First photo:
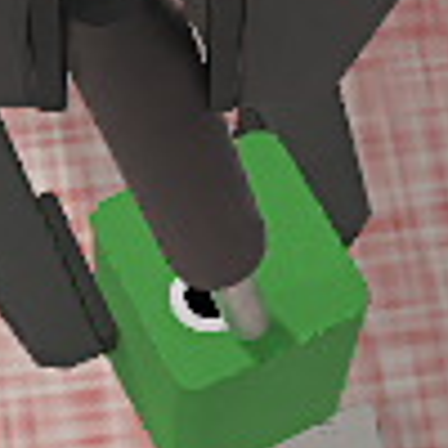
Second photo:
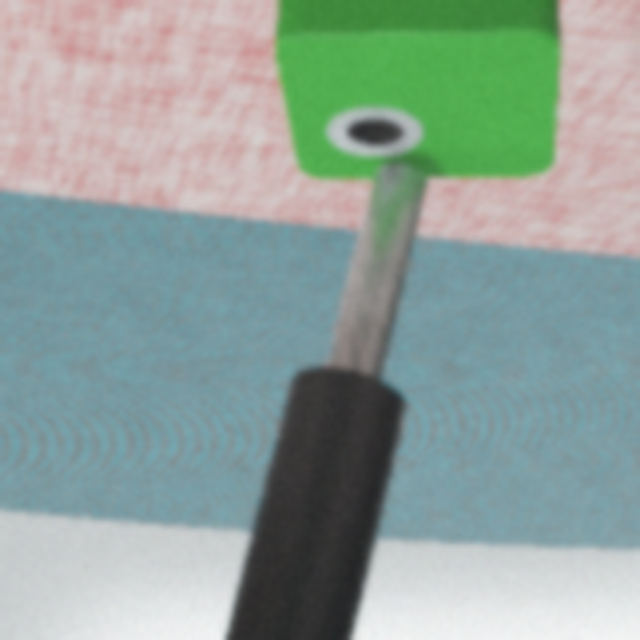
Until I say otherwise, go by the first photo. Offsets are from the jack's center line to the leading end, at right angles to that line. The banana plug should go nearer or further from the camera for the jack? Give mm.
Further, 2.3 mm.

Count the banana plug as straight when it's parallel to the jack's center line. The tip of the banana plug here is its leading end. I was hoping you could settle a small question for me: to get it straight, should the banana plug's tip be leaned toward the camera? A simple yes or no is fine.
Yes

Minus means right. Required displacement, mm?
3.7 mm

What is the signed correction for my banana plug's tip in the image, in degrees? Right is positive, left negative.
-11°

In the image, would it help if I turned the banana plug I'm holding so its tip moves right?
No
